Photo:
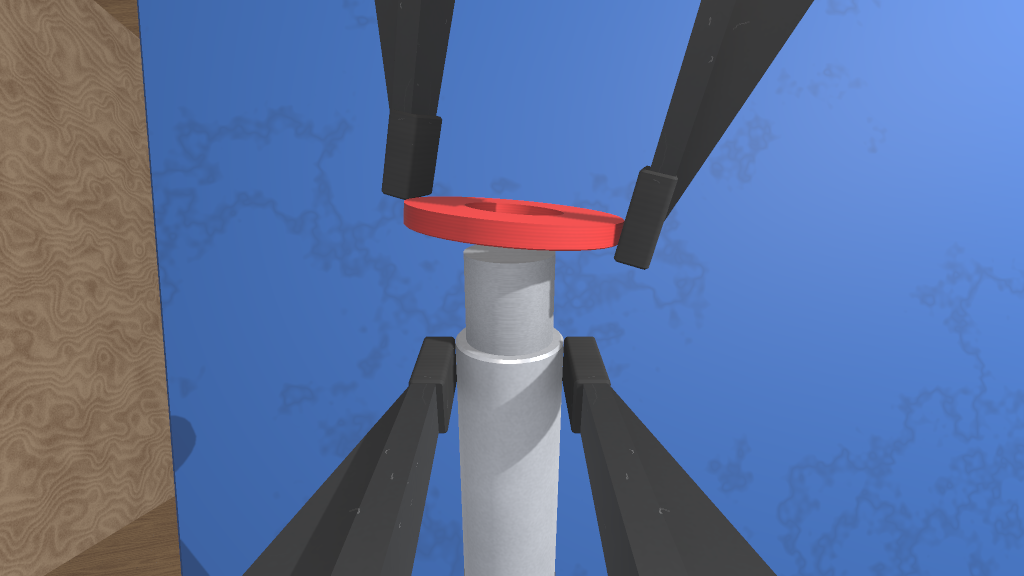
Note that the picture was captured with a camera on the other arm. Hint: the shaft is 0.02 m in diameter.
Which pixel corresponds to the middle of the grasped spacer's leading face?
[512, 229]

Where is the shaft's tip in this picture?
[509, 251]

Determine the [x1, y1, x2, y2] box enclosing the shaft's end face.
[463, 241, 555, 263]

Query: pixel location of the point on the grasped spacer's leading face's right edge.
[618, 238]

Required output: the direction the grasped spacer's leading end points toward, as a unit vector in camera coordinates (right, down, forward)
[-0.08, 0.96, 0.25]

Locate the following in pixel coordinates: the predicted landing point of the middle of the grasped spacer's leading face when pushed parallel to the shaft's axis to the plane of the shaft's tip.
[512, 246]

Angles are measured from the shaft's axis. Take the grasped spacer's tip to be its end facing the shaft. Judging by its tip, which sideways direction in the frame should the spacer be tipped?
Right

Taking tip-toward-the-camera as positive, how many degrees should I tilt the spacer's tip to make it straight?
-3.2 degrees

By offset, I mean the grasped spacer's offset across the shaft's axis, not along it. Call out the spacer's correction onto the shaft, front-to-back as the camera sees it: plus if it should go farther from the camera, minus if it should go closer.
-4.0 mm

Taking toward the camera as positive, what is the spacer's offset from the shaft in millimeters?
-4.0 mm
